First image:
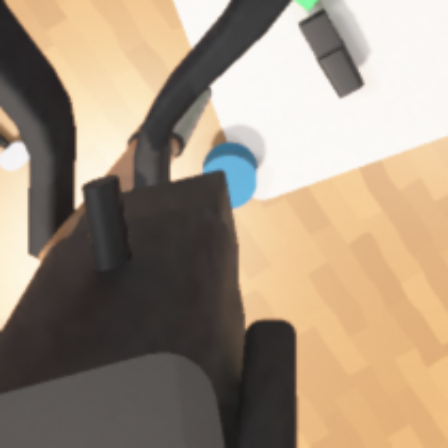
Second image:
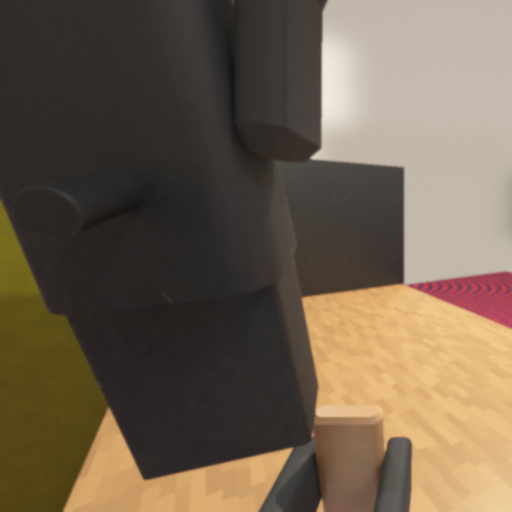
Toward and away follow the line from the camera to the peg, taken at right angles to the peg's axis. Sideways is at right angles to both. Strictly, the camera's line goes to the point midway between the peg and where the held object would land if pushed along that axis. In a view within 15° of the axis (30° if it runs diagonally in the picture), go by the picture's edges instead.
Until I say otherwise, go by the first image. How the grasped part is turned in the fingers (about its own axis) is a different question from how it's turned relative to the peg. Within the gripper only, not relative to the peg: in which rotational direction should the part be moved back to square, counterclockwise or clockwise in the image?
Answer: Clockwise
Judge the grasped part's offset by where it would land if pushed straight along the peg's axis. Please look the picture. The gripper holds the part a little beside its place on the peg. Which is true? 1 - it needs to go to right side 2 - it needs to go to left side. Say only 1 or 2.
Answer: 2
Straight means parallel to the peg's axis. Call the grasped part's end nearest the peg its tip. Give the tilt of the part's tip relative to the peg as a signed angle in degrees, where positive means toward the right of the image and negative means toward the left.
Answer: -2.3°
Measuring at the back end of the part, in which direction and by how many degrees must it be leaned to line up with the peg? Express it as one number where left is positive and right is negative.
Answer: +2.3°
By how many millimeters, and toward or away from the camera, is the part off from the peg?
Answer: 12 mm toward the camera.
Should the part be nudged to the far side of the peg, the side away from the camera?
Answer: Yes
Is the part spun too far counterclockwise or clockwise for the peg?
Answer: Counterclockwise
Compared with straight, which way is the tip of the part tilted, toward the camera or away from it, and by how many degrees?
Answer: Away from the camera, 2.1°
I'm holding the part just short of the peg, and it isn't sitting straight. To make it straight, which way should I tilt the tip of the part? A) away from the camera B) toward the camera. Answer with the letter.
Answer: B
